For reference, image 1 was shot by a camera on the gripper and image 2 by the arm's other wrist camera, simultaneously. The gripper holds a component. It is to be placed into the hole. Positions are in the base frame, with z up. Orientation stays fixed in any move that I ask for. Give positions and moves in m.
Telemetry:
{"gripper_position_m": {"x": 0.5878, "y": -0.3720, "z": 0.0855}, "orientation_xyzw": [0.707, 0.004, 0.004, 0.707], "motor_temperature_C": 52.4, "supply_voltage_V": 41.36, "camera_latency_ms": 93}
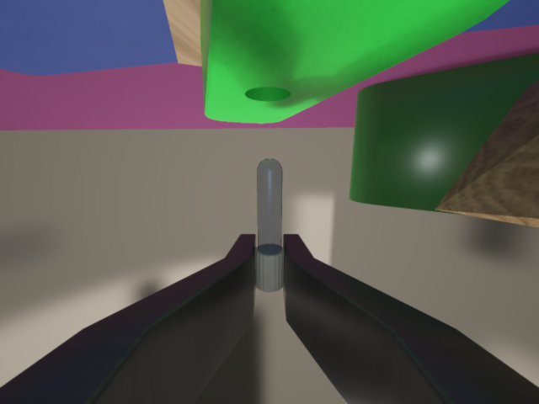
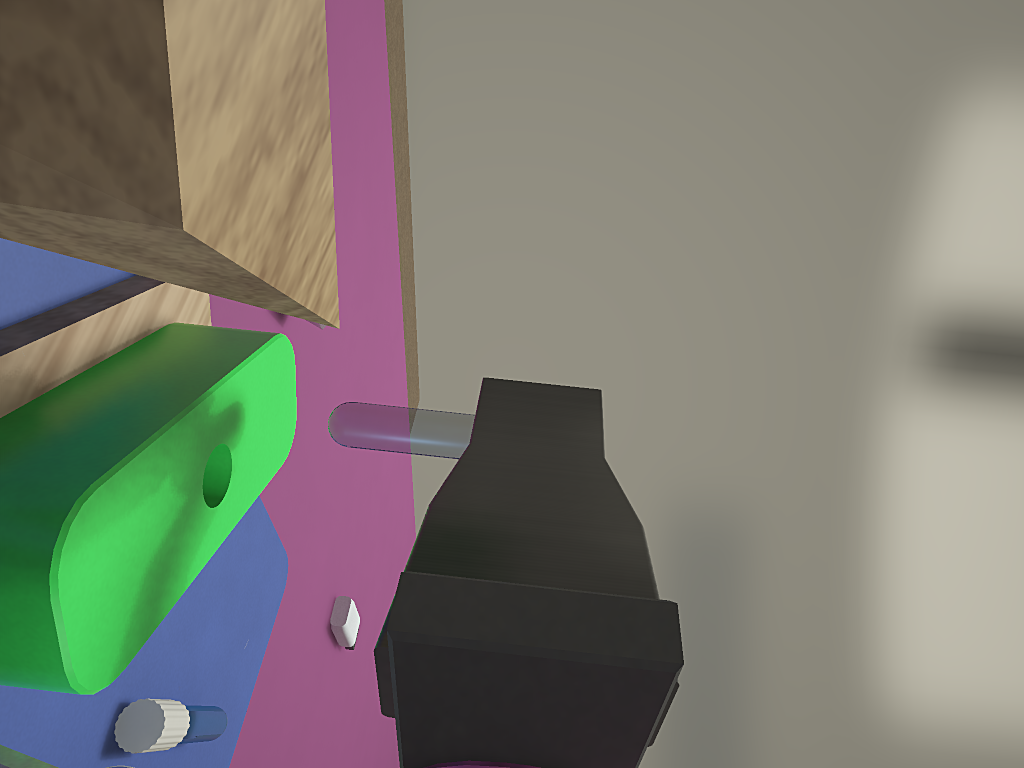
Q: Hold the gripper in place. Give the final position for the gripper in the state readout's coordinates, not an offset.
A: {"x": 0.5878, "y": -0.3720, "z": 0.0855}
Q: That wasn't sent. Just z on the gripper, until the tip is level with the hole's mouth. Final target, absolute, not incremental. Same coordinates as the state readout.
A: {"x": 0.5878, "y": -0.3720, "z": 0.0703}
